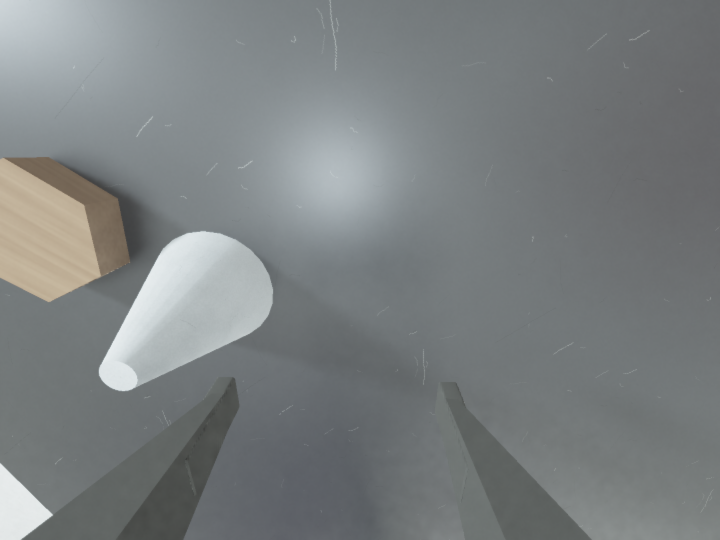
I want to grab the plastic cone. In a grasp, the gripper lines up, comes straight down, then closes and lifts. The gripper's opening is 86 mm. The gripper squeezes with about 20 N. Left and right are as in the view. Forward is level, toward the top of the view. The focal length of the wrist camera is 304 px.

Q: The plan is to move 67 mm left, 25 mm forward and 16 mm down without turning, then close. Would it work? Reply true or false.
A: true

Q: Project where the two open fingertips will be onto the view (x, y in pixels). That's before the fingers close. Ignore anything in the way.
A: [98, 322] and [285, 326]

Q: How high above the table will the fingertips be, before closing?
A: 54 mm

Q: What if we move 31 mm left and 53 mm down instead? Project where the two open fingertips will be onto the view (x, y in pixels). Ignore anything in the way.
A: [220, 326] and [364, 329]

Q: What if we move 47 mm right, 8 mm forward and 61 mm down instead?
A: [352, 310] and [493, 313]

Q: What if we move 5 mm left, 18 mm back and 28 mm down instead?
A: [252, 380] and [411, 383]
